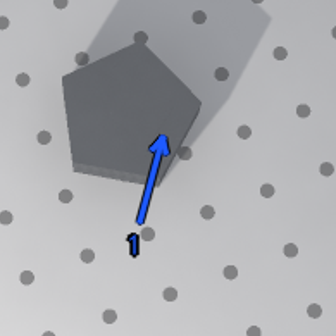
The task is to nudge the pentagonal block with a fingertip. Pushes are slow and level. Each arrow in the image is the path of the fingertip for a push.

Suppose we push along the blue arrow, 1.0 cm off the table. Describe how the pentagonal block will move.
It slides, and turns counterclockwise by about 20° (seen from above).
